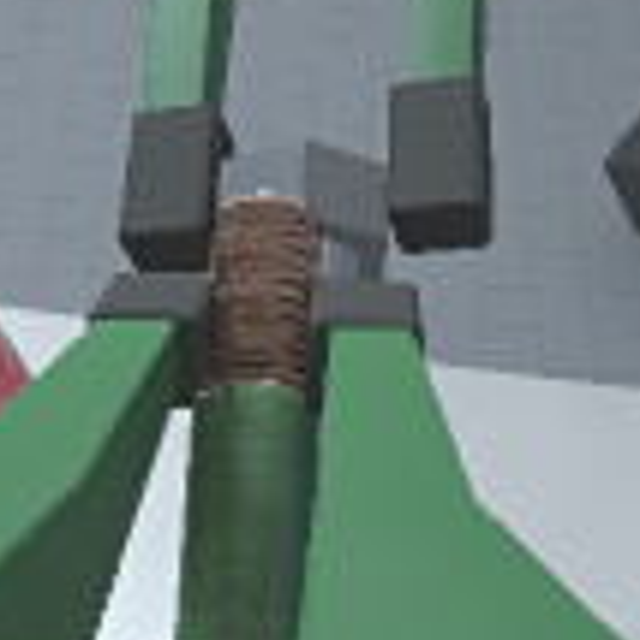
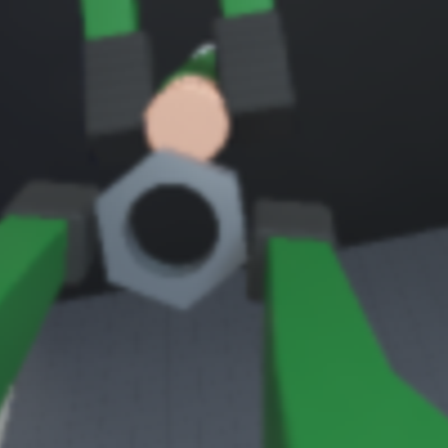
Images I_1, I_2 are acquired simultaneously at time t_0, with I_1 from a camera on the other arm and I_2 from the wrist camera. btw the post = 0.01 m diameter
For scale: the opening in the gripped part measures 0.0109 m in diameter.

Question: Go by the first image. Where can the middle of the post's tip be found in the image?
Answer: (268, 220)

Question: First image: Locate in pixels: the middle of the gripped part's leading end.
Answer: (302, 263)

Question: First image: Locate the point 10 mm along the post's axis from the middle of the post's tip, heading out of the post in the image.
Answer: (274, 128)

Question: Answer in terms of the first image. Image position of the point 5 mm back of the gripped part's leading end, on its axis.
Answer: (303, 217)

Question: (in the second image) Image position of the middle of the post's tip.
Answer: (185, 126)

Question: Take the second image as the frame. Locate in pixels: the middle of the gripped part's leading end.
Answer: (176, 220)

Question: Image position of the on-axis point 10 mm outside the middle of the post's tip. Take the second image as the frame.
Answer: (180, 135)

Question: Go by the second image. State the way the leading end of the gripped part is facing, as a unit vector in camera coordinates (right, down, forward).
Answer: [0.02, -0.06, 1.00]

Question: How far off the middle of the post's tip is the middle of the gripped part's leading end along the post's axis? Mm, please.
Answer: 1.8 mm

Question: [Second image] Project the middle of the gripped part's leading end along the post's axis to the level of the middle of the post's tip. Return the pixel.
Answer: (177, 218)

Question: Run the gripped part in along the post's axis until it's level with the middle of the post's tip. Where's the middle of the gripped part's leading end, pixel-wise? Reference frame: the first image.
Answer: (301, 279)

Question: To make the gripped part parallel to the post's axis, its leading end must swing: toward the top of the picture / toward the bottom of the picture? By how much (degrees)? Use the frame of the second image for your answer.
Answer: 2.7° up

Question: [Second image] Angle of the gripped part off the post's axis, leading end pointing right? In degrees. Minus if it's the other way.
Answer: -0.4

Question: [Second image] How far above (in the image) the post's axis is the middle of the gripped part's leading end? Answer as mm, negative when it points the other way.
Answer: -11.1

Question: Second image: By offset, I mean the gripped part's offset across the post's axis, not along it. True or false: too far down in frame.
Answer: True
